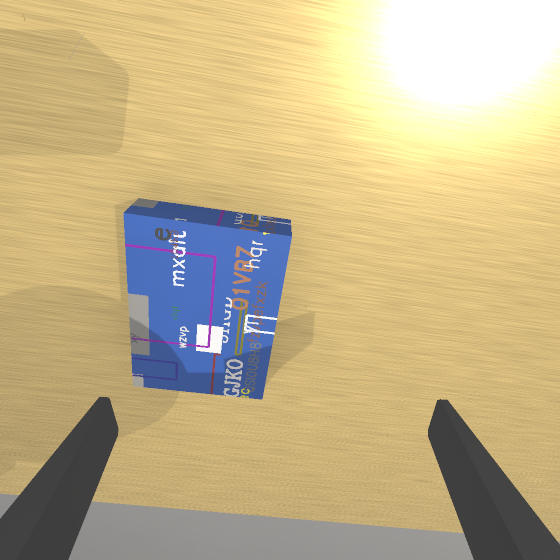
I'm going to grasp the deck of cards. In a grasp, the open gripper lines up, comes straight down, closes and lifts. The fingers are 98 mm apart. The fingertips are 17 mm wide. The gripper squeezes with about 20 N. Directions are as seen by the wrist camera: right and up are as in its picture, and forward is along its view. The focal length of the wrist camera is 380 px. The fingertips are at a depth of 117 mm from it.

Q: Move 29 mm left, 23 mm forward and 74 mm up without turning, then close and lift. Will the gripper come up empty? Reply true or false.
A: true
